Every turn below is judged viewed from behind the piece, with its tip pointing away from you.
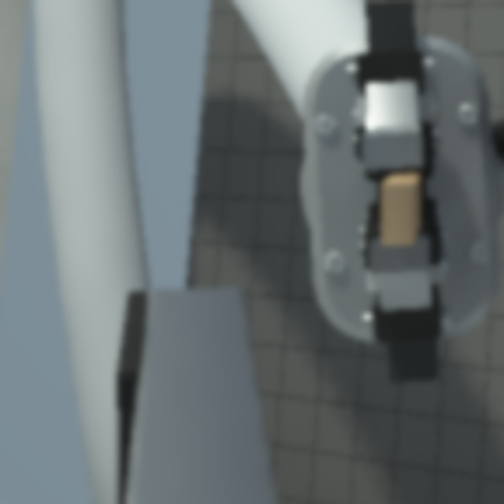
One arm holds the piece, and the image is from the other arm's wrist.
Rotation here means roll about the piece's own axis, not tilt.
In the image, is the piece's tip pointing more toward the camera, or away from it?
toward

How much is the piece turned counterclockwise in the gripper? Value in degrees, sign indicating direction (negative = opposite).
5
